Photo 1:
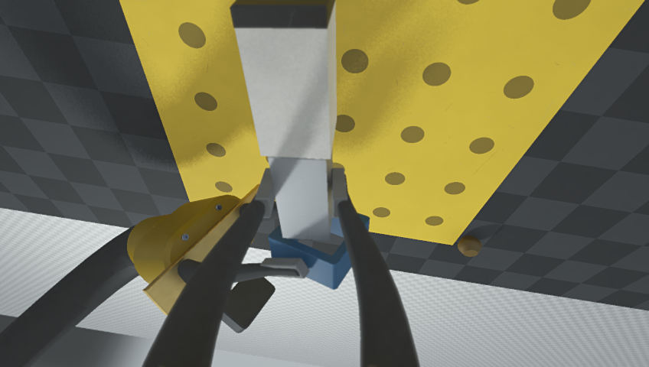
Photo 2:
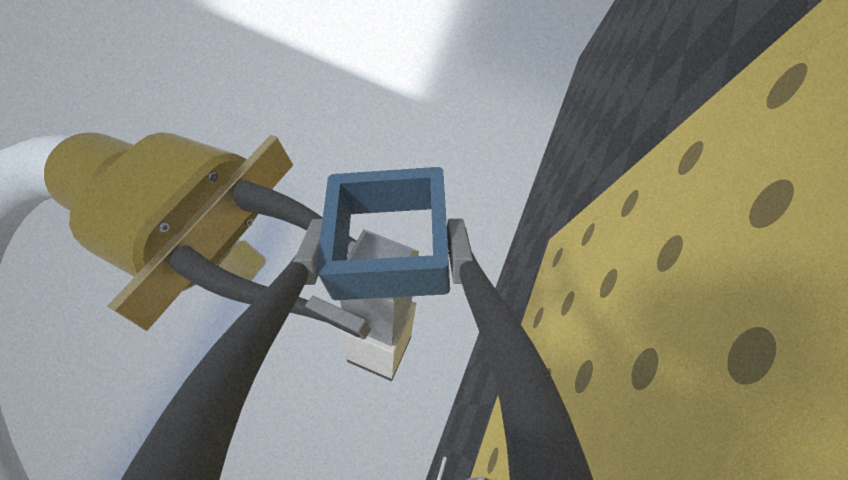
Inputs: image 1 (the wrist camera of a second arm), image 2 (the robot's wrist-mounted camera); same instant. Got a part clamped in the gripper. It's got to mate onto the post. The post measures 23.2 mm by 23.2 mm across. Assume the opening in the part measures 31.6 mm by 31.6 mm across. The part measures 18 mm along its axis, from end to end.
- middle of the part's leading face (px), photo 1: (320, 226)
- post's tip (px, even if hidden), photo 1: (309, 223)
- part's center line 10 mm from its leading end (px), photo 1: (320, 240)
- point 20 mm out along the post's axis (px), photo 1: (311, 246)
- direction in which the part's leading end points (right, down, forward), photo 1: [-0.01, -0.83, -0.56]
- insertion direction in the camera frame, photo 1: [-0.03, -0.72, -0.69]
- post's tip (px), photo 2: (378, 262)
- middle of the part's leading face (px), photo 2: (391, 246)
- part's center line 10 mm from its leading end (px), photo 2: (387, 231)
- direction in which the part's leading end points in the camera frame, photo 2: [0.08, 0.55, 0.83]
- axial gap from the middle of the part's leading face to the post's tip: 4.9 mm
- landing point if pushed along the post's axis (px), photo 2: (391, 253)
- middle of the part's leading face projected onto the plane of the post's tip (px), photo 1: (320, 220)

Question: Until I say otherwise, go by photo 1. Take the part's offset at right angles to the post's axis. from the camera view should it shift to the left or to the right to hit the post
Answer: to the left

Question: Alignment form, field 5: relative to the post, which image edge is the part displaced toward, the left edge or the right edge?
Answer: Right edge

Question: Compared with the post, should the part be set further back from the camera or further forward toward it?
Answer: Further forward

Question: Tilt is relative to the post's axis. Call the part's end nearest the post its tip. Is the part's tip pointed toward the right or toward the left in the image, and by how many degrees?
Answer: Toward the right, 2°

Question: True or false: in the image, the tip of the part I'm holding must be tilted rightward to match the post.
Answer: False

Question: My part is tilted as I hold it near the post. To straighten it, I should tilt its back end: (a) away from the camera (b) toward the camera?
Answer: a

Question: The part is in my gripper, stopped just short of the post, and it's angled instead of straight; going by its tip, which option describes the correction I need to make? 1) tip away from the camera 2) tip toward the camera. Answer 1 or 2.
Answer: 2

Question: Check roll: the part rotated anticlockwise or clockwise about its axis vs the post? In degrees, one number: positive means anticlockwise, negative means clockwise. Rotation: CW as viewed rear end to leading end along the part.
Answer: 23

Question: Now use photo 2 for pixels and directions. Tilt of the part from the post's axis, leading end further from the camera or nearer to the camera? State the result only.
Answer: nearer

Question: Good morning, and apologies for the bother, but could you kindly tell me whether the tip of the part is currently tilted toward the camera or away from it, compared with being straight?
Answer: Toward

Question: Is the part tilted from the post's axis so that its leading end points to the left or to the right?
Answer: right

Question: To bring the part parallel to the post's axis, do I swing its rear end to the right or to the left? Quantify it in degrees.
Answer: right, 9°
